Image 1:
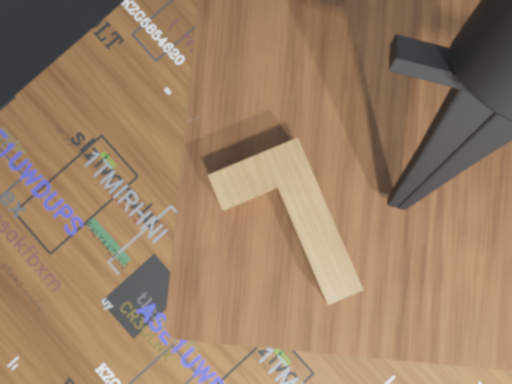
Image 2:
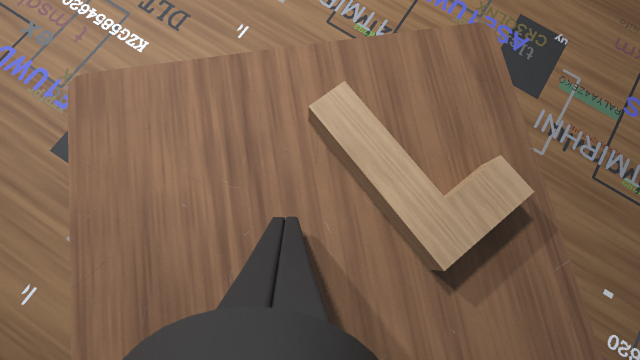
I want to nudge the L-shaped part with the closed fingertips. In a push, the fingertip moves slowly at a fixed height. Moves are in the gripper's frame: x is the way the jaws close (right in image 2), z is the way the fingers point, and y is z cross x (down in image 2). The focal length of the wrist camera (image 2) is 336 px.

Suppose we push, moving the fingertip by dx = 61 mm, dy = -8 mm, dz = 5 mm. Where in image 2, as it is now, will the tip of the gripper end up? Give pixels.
(408, 203)

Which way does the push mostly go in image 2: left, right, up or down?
right

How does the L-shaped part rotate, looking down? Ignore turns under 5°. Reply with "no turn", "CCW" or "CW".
CCW
